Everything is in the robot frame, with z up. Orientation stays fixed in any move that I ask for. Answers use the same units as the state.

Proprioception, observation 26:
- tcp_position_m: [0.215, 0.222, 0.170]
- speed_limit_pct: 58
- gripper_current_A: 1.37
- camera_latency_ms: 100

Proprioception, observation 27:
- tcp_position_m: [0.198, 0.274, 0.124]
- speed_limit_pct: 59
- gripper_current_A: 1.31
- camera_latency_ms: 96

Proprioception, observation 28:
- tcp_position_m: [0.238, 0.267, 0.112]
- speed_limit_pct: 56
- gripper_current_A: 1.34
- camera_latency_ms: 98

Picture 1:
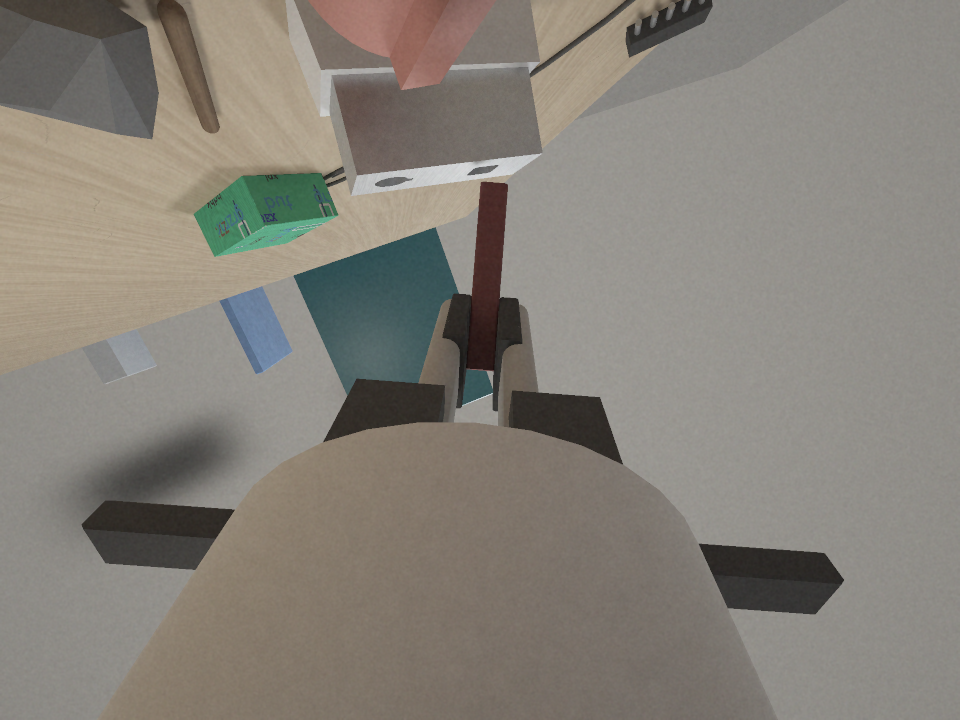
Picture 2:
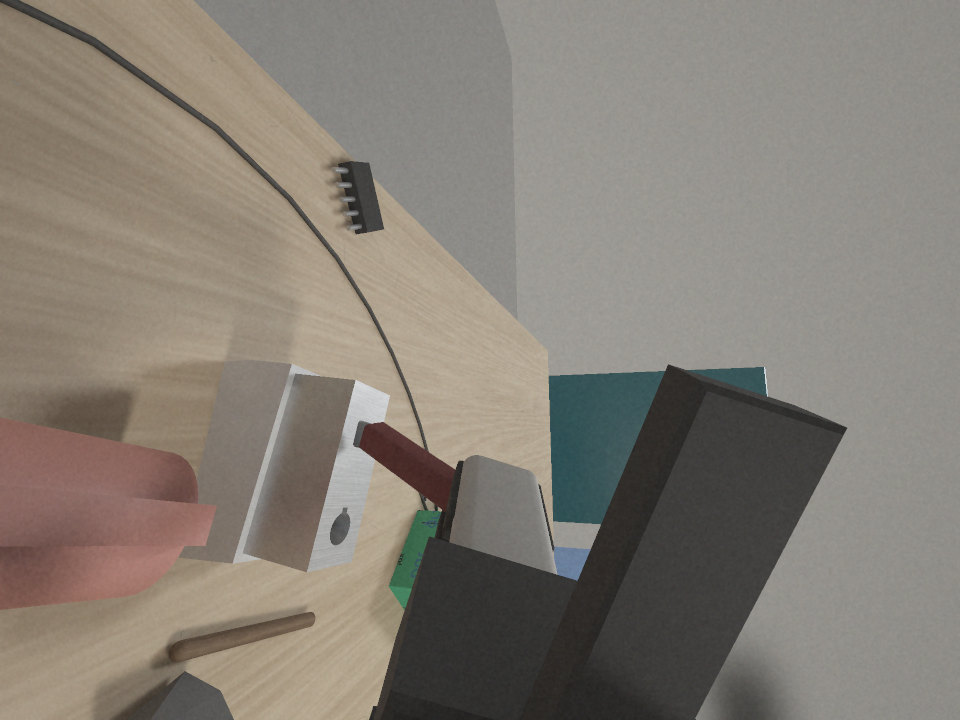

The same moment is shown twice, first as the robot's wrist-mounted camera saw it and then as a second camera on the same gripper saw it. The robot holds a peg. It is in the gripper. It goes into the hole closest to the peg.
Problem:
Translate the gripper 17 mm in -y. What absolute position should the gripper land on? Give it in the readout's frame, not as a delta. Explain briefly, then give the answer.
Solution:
Now at [0.238, 0.267, 0.112]
Move by [0.000, -0.017, 0.000]
x: 0.238 + 0.000 = 0.238
y: 0.267 - 0.017 = 0.250
z: 0.112 + 0.000 = 0.112
Final answer: [0.238, 0.250, 0.112]
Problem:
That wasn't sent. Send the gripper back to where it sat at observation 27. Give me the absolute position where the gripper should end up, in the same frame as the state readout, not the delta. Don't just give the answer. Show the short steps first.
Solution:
Now at [0.238, 0.267, 0.112]
Move by [-0.040, 0.007, 0.012]
x: 0.238 - 0.040 = 0.198
y: 0.267 + 0.007 = 0.274
z: 0.112 + 0.012 = 0.124
Final answer: [0.198, 0.274, 0.124]
